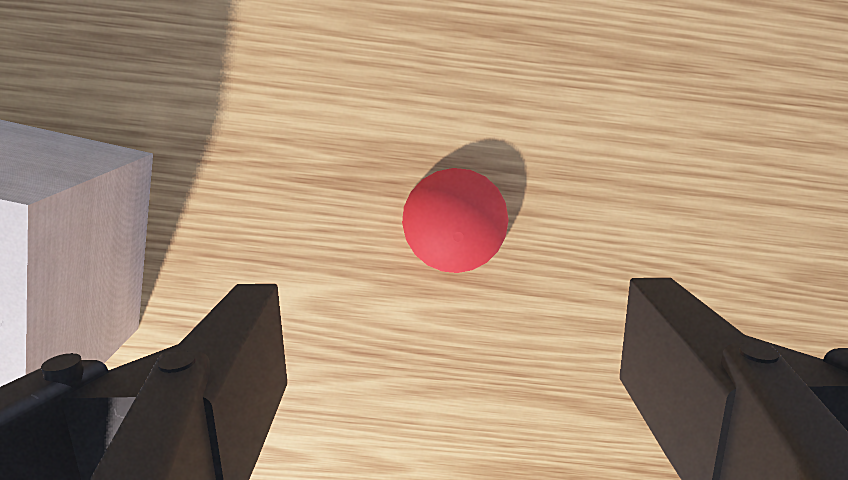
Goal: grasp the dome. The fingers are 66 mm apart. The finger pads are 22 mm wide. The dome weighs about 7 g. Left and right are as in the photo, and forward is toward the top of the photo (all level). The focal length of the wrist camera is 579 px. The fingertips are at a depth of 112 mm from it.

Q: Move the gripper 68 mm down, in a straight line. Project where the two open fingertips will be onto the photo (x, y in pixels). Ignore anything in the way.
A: [333, 228] and [549, 225]

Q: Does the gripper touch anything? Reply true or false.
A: false

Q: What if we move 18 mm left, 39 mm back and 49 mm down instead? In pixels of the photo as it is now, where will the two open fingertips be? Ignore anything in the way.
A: [267, 374] and [492, 370]

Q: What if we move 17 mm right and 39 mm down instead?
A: [384, 262] and [640, 258]

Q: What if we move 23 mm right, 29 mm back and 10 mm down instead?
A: [405, 431] and [697, 426]
